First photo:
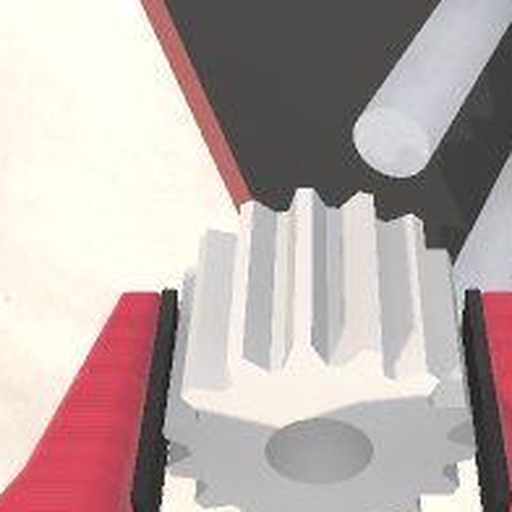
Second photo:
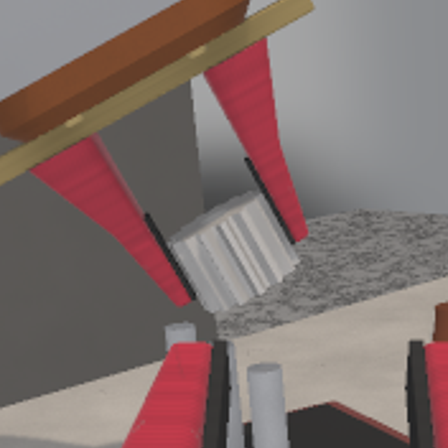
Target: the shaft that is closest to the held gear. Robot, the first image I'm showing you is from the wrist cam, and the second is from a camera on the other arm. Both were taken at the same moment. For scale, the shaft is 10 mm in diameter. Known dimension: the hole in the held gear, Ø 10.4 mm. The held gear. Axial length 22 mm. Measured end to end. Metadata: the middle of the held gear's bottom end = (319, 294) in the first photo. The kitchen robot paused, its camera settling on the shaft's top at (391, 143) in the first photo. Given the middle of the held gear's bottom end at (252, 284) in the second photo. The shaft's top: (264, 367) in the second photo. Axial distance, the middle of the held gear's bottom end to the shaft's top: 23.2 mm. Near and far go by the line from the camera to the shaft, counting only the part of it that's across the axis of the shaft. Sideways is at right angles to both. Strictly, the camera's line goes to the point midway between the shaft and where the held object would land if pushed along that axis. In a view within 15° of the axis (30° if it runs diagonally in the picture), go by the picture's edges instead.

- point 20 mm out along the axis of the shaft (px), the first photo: (325, 245)
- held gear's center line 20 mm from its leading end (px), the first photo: (319, 437)
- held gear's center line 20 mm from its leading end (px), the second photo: (217, 222)
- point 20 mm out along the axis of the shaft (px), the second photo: (257, 298)
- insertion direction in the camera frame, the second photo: [0.08, 0.96, 0.26]
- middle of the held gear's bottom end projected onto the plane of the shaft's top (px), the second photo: (260, 363)
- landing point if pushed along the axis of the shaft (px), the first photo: (394, 173)
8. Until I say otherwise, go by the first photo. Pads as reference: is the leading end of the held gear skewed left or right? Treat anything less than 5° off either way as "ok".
ok
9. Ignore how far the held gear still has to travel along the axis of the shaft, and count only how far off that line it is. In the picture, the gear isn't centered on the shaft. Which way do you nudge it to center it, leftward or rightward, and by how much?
Leftward, 2 mm
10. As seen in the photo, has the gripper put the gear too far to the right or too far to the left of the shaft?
It has put it too far to the right.
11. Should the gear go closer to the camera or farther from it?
Closer
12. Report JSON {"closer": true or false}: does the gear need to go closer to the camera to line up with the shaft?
{"closer": true}
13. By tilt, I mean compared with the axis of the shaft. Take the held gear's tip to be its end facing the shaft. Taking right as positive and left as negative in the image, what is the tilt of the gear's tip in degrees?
-21°
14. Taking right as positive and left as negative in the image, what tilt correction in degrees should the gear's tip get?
21°
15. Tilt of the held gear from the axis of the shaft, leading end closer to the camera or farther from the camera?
farther
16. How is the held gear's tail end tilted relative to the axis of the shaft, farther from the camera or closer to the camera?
closer
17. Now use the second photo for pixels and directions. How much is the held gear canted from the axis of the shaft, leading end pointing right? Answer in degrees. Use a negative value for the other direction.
+24
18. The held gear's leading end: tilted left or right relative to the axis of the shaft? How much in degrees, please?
right, 24°
